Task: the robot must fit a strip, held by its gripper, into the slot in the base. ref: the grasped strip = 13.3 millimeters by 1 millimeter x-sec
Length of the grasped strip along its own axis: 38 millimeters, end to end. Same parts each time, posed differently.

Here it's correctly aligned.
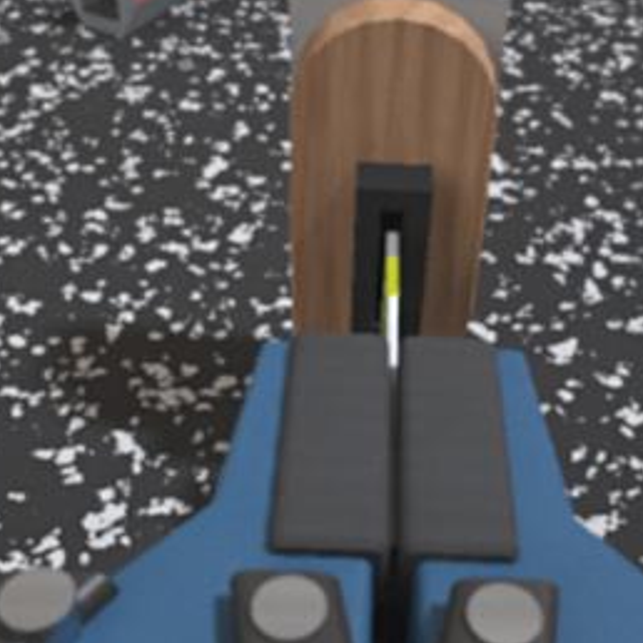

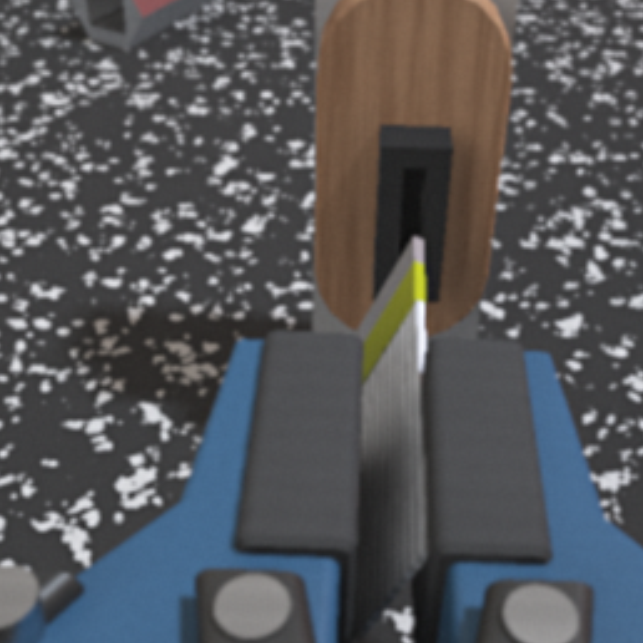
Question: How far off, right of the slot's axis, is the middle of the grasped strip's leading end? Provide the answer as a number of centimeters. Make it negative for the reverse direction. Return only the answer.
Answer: -0.26
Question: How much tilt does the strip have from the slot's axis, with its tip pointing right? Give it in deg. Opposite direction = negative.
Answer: 1
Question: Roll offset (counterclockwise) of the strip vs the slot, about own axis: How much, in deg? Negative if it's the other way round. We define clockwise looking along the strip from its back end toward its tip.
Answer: -23
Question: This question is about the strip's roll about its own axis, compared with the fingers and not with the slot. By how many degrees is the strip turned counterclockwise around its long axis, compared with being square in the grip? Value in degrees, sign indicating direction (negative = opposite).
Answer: -23
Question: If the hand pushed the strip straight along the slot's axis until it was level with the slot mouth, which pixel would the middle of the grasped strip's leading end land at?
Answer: (387, 232)

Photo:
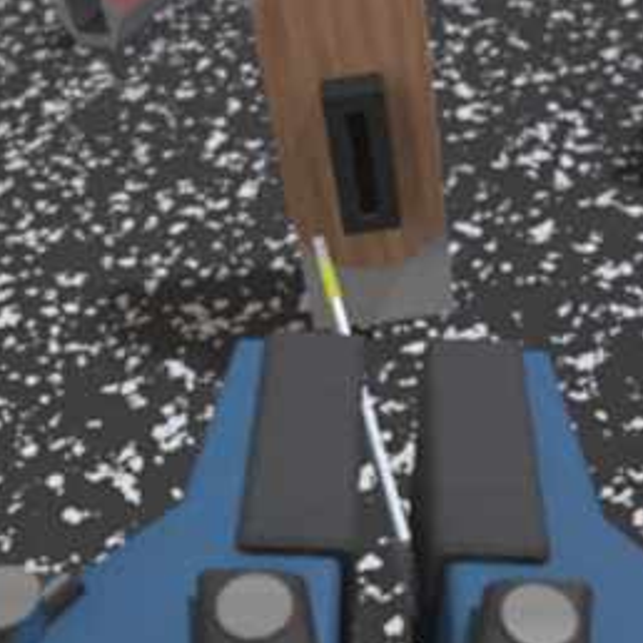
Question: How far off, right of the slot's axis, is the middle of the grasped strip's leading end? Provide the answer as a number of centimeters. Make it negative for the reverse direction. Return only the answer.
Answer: -0.50
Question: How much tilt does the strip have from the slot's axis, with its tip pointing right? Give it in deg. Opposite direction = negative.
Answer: -8
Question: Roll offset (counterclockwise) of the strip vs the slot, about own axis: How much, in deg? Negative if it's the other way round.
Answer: 1
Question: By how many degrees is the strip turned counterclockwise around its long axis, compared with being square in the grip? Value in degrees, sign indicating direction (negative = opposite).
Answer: 11
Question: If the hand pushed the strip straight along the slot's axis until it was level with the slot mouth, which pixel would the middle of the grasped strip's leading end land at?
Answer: (320, 150)

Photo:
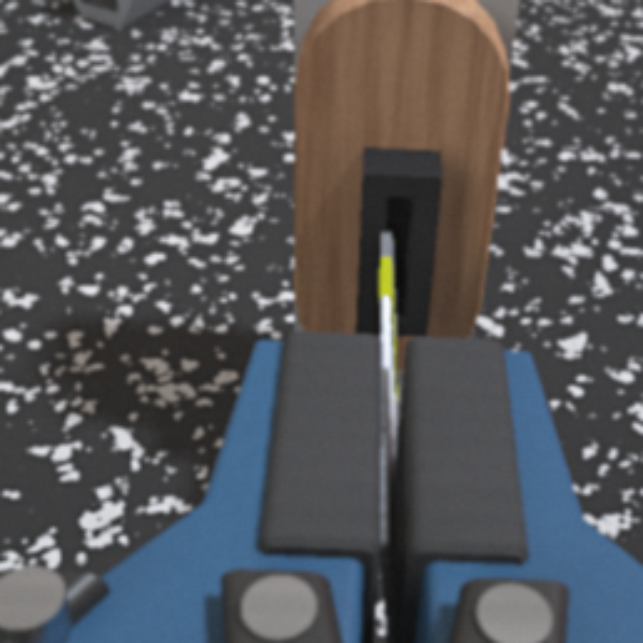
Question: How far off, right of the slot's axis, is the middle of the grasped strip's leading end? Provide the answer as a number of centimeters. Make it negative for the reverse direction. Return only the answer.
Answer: -0.07
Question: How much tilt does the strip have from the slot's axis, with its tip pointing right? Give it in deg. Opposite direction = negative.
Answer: 0
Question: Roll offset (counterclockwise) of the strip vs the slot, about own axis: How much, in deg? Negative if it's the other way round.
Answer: 5
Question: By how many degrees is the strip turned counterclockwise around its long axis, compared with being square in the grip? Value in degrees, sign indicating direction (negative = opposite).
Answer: 5
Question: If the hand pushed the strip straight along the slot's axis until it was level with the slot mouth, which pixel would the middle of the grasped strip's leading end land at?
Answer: (389, 285)

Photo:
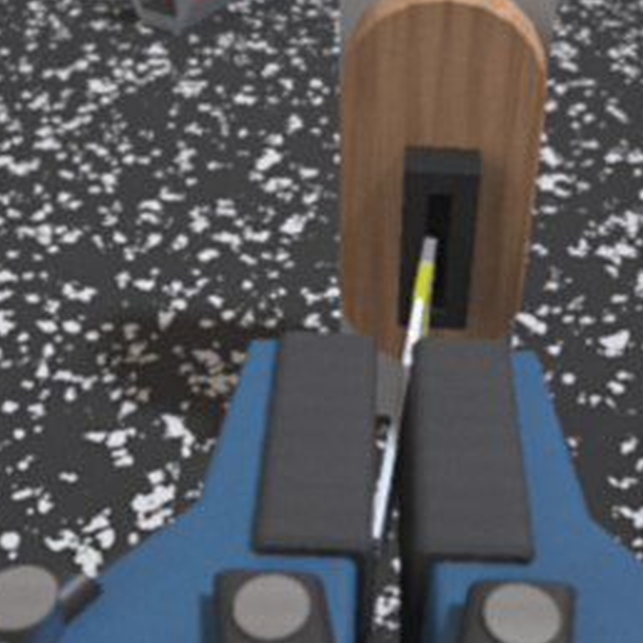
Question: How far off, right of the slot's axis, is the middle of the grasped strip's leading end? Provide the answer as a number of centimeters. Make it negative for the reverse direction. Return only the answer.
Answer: -0.10
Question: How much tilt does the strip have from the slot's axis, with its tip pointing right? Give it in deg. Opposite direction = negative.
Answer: 5
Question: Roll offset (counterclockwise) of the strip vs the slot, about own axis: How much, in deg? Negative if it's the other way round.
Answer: -1
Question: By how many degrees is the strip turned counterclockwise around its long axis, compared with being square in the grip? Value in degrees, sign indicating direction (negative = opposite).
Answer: 0
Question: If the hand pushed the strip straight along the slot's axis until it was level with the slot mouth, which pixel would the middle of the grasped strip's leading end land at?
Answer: (426, 270)

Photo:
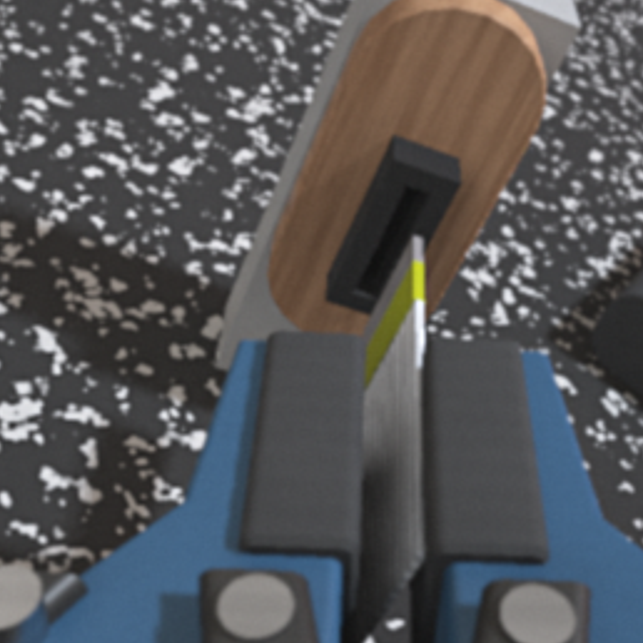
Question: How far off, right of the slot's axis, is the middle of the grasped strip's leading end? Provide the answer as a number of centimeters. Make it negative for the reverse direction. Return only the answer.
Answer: 0.02
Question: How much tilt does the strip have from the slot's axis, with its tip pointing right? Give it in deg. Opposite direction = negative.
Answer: 0
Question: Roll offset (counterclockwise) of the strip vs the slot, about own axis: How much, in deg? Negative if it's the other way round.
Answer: 0
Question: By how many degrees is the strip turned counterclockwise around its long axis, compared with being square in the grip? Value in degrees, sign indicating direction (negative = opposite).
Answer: -19
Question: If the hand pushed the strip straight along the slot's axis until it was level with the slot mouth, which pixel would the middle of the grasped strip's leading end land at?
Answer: (392, 245)

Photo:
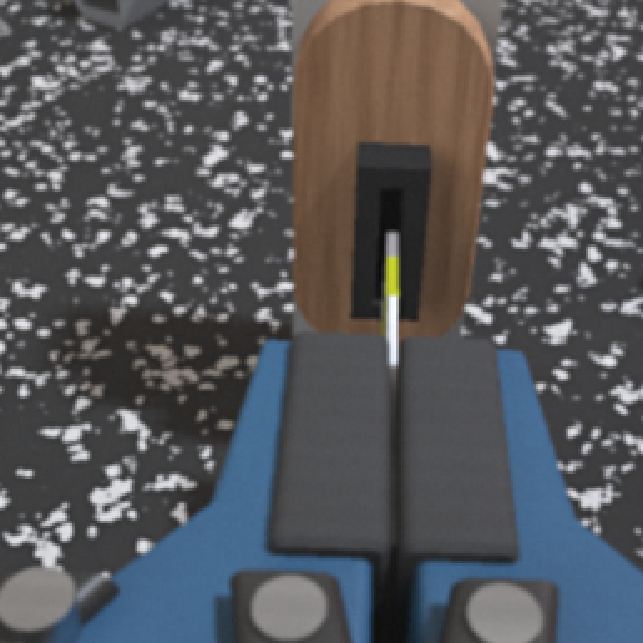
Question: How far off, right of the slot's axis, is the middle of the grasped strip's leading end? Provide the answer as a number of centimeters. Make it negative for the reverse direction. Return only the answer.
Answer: 0.00
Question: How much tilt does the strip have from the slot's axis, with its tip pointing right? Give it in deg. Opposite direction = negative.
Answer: 0
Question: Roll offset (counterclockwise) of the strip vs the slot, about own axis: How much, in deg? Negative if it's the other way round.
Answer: 0
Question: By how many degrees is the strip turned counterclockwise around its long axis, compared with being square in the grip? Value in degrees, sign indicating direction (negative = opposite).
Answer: 0
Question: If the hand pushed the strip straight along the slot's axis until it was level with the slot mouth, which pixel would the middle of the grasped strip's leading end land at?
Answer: (388, 248)
